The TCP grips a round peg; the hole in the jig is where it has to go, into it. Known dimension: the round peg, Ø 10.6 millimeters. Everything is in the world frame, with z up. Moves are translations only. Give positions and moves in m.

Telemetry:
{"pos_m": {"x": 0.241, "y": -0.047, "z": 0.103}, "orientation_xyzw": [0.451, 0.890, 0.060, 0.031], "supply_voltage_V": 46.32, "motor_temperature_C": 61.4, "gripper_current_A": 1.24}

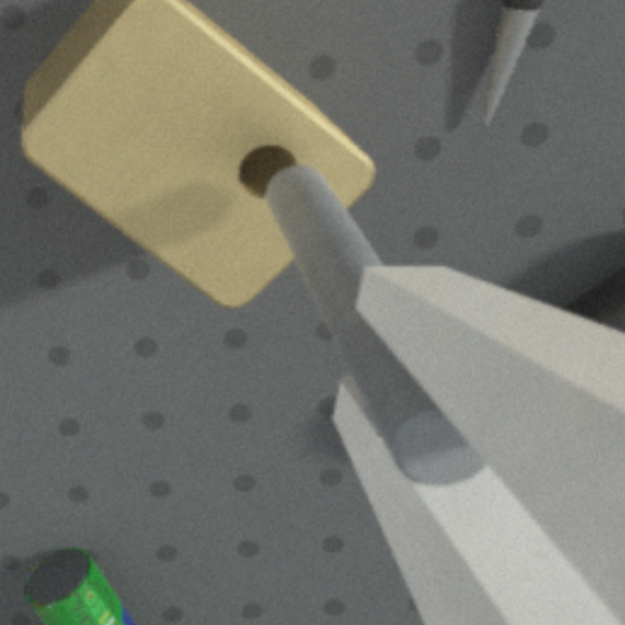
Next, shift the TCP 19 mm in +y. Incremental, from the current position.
{"x": 0.000, "y": 0.019, "z": 0.000}

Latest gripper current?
1.24 A
